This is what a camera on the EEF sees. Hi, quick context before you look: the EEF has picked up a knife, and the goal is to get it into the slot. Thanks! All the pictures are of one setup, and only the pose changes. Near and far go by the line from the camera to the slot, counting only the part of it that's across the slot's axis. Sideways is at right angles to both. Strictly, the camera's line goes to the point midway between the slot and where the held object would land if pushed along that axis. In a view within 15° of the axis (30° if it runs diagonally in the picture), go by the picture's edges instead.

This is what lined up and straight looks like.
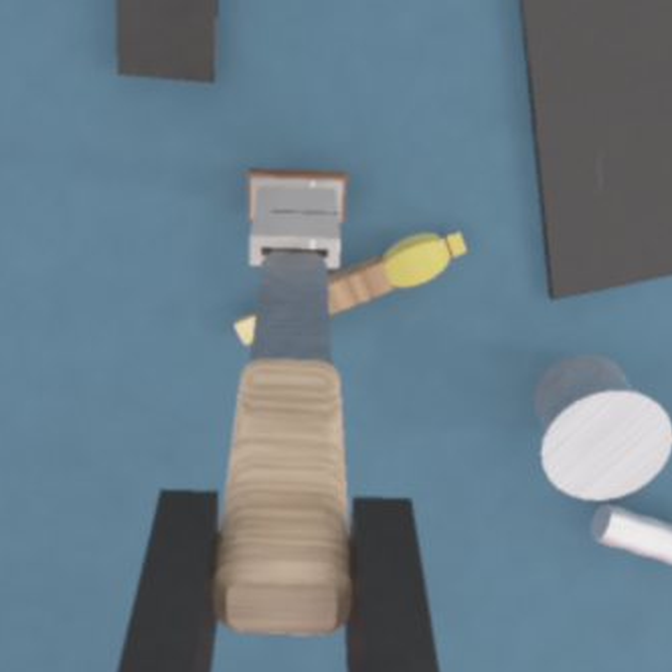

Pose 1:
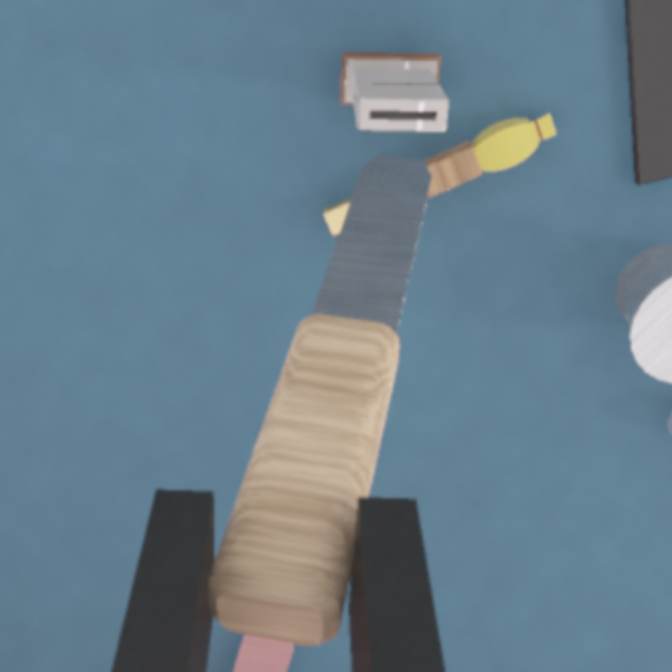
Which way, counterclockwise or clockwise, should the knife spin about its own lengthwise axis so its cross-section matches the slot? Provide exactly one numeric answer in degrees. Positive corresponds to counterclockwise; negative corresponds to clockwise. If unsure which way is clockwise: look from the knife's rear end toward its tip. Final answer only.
0.5
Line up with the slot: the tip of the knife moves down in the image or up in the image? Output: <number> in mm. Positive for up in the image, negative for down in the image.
3.5
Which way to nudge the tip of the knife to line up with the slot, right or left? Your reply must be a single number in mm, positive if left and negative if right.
-2.8
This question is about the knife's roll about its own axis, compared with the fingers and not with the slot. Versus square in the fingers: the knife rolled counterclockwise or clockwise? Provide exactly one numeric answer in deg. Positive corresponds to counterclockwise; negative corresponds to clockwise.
1.2
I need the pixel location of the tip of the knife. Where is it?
(400, 158)
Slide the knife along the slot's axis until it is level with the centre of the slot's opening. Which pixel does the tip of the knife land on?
(391, 129)

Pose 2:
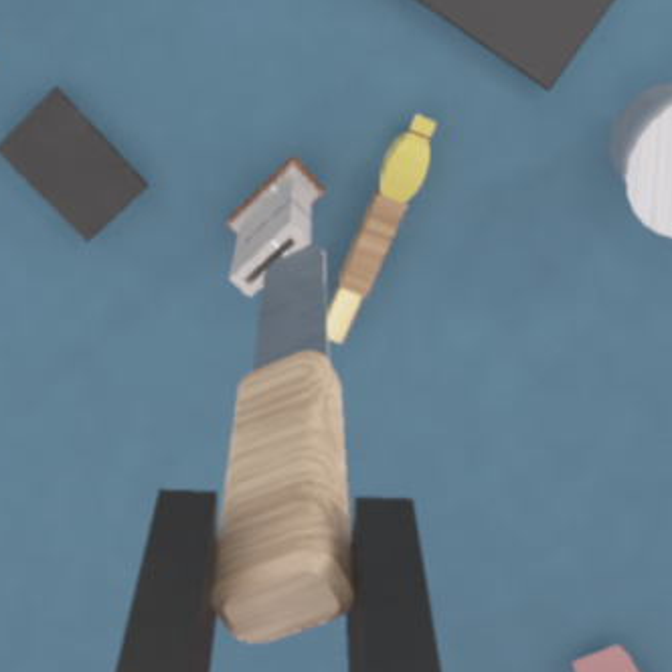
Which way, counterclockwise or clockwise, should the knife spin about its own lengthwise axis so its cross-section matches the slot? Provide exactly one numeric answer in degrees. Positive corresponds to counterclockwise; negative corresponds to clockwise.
18.6
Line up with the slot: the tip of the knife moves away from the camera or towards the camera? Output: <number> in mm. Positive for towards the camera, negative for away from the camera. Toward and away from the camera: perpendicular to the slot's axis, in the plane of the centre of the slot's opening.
-6.8
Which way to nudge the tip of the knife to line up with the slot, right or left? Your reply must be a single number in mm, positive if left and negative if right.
6.4
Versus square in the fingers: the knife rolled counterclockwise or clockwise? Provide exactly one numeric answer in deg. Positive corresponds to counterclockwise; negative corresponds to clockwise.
26.8
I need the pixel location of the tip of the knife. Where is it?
(294, 252)
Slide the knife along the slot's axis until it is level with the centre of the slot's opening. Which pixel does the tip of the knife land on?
(295, 238)

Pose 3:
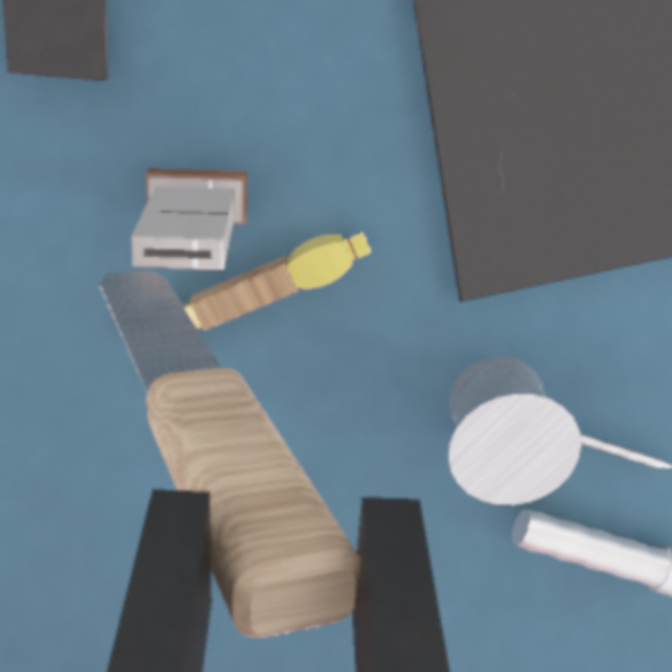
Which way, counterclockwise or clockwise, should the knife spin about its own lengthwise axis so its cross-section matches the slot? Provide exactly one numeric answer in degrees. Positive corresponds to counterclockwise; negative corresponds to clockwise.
0.0
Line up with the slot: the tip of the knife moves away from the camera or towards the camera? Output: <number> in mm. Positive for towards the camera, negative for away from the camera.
9.3
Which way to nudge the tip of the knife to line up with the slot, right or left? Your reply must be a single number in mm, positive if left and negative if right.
-9.6
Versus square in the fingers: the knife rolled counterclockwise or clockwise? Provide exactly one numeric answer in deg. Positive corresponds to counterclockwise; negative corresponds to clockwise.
0.3
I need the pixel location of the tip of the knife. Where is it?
(127, 273)
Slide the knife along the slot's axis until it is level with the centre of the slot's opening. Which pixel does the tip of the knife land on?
(129, 270)

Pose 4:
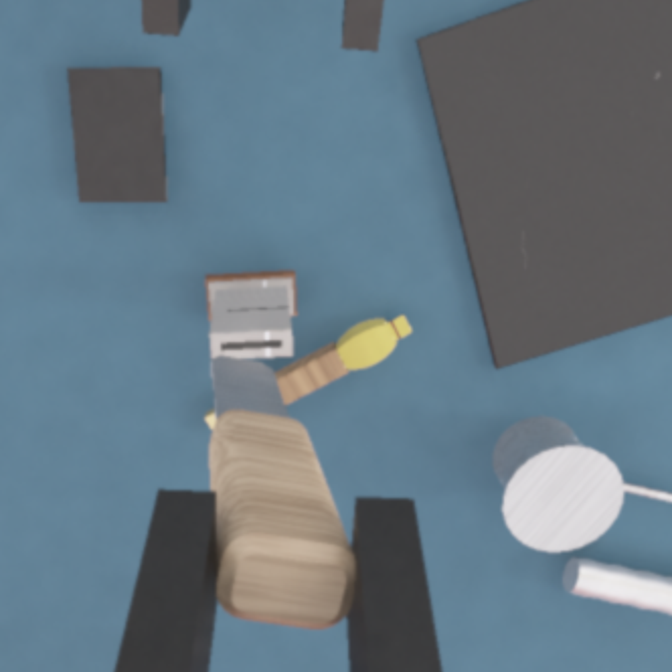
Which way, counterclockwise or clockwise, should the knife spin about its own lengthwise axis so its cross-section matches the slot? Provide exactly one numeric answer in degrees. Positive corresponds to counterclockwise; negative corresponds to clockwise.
14.9
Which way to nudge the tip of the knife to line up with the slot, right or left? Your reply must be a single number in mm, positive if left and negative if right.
-2.9
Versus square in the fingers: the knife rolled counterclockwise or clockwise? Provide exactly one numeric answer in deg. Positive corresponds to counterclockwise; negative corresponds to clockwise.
-9.9
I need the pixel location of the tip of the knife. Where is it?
(240, 359)
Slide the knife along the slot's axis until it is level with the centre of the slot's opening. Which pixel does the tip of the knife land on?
(241, 345)

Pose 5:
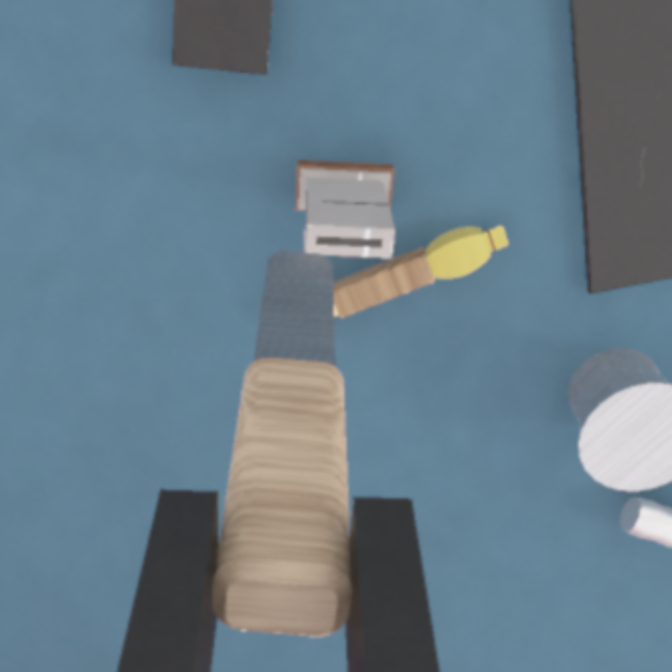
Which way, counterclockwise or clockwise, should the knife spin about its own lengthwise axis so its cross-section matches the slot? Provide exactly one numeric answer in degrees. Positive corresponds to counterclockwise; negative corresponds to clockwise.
2.0
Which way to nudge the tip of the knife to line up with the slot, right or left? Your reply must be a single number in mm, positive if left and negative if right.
-12.7
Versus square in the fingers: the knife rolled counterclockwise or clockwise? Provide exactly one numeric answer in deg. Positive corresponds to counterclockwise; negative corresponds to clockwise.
-2.9
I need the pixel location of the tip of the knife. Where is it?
(300, 253)
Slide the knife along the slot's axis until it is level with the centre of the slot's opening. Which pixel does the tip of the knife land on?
(300, 243)
